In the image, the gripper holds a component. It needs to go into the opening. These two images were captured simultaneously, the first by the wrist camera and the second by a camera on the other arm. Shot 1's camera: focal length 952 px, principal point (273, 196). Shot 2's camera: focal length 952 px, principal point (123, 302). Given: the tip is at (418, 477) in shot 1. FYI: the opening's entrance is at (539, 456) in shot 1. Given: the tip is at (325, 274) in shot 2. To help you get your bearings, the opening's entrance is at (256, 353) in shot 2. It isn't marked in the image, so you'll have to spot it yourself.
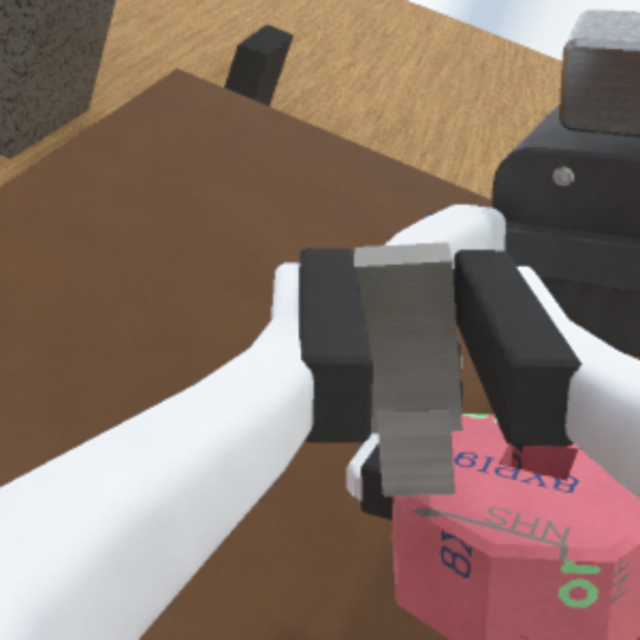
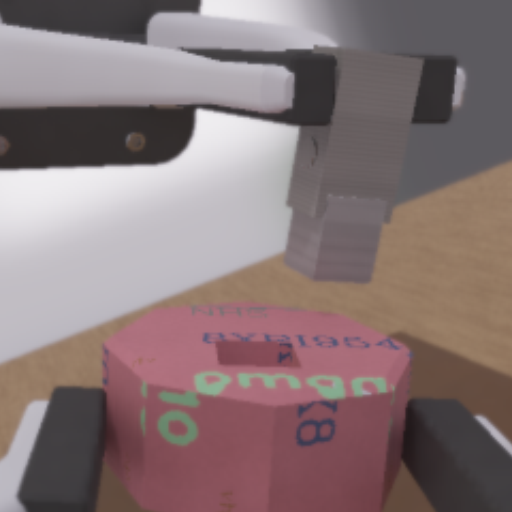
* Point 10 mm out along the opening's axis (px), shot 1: (544, 390)
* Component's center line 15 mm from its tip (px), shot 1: (410, 365)
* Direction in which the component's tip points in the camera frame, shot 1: [0.10, 0.97, 0.22]
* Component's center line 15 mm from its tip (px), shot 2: (346, 163)
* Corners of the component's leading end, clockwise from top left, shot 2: (284, 265), (336, 268), (368, 283), (313, 281)
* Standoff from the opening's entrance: 4.7 mm
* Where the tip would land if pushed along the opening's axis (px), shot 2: (323, 308)
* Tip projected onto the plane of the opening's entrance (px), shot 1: (416, 511)

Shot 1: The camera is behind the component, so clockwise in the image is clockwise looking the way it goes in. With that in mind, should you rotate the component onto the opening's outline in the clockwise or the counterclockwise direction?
Rotate it in the clockwise direction.

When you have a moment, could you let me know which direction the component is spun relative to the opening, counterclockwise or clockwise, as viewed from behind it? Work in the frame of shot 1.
Counterclockwise

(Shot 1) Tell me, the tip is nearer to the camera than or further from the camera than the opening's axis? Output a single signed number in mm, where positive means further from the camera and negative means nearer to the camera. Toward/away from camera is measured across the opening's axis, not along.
-17.3

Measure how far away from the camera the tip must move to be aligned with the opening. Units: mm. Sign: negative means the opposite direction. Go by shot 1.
17.3

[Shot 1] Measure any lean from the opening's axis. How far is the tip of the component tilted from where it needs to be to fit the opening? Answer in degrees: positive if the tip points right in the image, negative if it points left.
+6°

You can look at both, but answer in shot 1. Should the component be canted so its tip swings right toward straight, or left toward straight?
Left

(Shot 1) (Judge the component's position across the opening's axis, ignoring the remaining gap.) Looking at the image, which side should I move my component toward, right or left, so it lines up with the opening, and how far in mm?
Right, 15.2 mm
